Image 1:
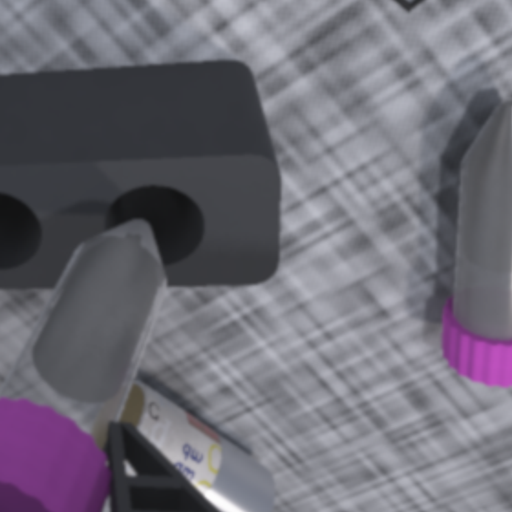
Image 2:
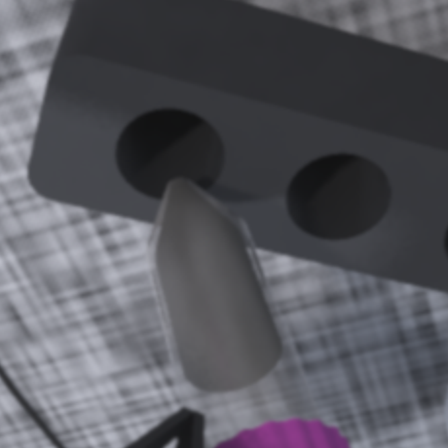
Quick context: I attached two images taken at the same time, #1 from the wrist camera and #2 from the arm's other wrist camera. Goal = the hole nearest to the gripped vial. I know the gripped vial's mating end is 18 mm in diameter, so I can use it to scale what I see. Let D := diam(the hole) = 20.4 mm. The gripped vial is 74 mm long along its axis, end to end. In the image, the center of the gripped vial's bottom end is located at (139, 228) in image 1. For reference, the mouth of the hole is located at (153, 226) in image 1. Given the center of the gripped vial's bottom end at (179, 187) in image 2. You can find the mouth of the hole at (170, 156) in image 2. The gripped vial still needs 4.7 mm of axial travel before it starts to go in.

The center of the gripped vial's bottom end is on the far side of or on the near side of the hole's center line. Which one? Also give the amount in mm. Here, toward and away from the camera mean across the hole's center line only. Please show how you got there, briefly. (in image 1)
Image 1: leading end at (139, 228), hole at (153, 226)
Image 2: leading end at (179, 187), hole at (170, 156)
Let g be the gap along the axis, d the offset away from image 1's camera, and s the offset to the right in image 1
s ≈ -2.8 mm
In image 1 it looks 0.3 mm out along the axis: 0.58 g + 0.82 d + 0.01 s = 0.3
In image 2 it looks 5.5 mm out along the axis: 0.54 g - 0.82 d - 0.19 s = 5.5
Solving: g = 4.7 mm, d = -2.9 mm
Answer: 2.9 mm to the near side
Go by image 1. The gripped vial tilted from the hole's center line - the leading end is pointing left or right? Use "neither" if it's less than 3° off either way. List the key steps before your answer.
Leading end at (139, 228)
50 mm back along its center line: (58, 407)
If it were straight, that would be at (140, 424)
The difference has a component of 82.7 px left
At about 6.7 px/mm, that's 82.7 / 6.7 = 12.3 mm
Its rear end leans asin(12.3 / 50) = 14° that way, so its leading end points right
Answer: Right
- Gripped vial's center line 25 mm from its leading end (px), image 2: (209, 284)
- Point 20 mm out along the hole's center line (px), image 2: (165, 220)
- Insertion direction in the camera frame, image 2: [-0.02, -0.53, 0.84]
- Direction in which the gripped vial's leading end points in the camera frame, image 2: [-0.25, -0.60, 0.76]
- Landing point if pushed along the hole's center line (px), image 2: (180, 172)
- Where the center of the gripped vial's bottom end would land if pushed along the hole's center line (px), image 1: (139, 215)
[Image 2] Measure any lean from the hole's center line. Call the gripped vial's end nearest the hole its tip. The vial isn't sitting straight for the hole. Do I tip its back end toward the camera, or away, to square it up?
Toward
